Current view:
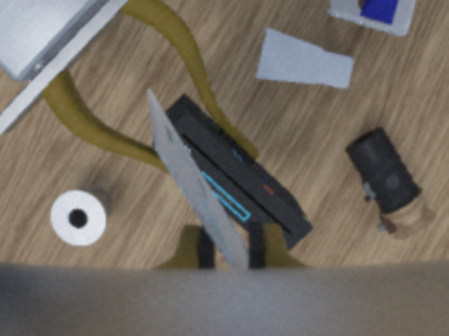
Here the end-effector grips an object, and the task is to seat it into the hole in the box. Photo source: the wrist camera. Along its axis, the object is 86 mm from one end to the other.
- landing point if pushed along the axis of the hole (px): [191, 138]
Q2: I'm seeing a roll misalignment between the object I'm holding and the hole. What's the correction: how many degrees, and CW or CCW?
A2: 15.3° CCW
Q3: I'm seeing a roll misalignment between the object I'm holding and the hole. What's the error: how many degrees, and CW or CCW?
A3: 15.3° CW
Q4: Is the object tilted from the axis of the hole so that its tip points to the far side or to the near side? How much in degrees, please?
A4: 2.5° to the far side
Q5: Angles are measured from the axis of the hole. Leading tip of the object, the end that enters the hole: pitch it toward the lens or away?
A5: Toward the lens
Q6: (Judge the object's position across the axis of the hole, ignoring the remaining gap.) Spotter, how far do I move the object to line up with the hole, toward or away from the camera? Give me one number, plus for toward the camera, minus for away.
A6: -21.0 mm
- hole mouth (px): [238, 185]
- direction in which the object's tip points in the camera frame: [-0.11, 0.00, 0.99]
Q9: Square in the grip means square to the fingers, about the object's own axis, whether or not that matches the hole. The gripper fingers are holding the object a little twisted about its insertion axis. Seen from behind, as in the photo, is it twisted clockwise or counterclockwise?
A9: Counterclockwise
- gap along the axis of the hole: 36.4 mm
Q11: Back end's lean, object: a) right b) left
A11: a
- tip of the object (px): [196, 168]
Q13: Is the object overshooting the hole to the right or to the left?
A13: left
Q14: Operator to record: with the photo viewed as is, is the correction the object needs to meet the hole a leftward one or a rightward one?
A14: Rightward
